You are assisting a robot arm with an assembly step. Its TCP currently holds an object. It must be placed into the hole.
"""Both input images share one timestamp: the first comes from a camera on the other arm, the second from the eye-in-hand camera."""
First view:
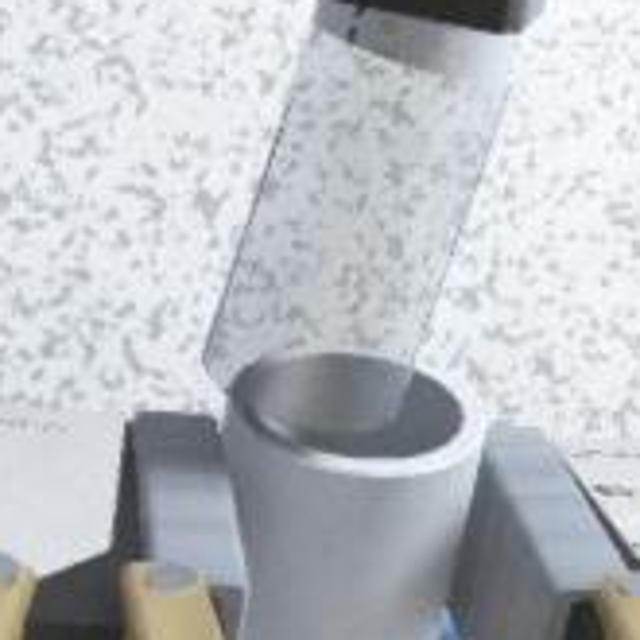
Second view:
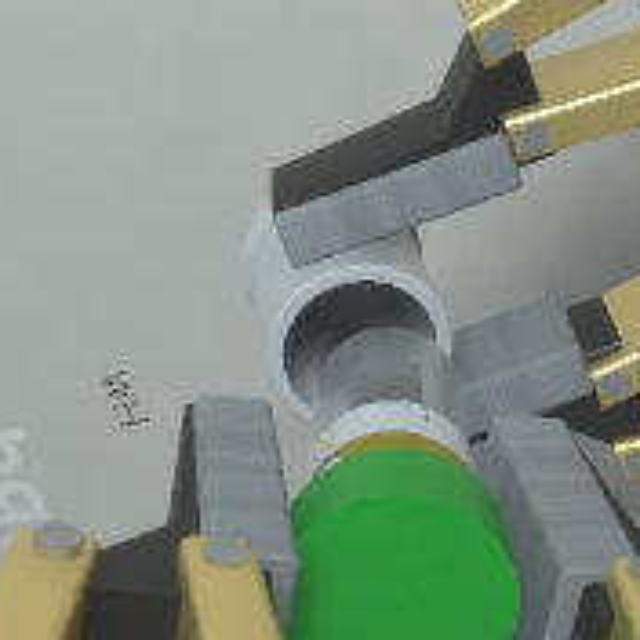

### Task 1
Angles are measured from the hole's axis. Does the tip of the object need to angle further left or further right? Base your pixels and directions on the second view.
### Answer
Further left

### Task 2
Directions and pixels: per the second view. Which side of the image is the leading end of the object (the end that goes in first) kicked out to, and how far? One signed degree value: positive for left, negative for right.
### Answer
-5°

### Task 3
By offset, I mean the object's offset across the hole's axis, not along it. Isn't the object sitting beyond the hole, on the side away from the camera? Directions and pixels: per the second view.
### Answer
Yes

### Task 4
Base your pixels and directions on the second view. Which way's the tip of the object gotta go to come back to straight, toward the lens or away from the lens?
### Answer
Toward

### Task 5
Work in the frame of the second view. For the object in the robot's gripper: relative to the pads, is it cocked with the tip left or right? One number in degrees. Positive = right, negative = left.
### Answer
9
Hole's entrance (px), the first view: (357, 404)
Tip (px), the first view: (295, 391)
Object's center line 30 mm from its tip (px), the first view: (391, 117)
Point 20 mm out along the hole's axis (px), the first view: (388, 228)
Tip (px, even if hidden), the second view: (386, 393)
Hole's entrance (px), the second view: (360, 351)
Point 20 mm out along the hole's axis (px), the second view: (379, 412)
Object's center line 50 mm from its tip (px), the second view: (391, 518)
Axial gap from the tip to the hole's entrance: 2 mm
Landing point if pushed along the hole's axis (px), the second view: (384, 387)
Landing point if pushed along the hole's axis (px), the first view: (292, 408)

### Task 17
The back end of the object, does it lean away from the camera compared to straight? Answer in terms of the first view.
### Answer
Yes

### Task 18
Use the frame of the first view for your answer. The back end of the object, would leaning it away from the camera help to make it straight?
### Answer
No
